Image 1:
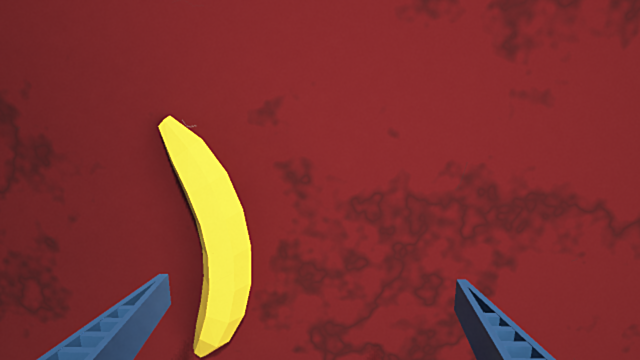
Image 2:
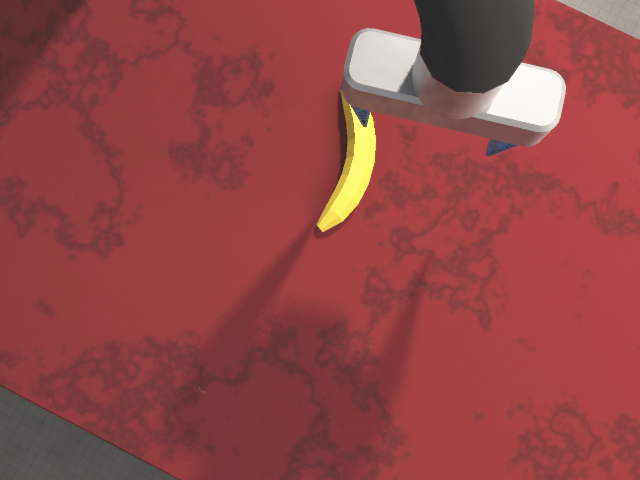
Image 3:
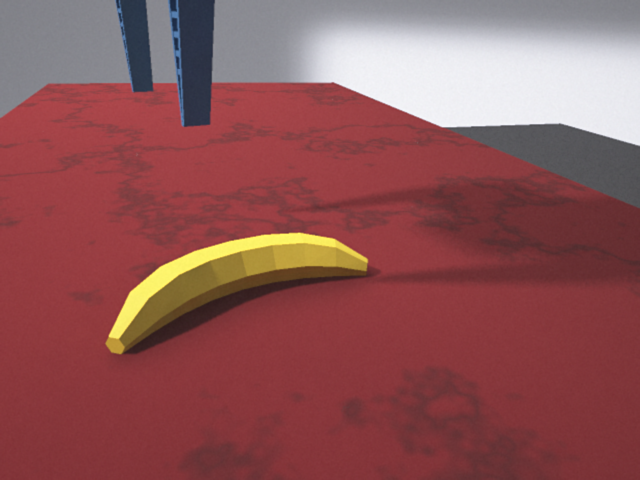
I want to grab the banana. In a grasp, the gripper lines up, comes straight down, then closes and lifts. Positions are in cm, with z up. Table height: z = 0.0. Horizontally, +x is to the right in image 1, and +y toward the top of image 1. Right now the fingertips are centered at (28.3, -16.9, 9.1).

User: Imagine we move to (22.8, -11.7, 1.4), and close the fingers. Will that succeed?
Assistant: No

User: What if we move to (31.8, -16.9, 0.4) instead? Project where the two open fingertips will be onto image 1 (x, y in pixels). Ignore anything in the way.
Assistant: (286, 215) and (476, 217)

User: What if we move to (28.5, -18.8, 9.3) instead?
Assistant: (176, 335) and (457, 341)
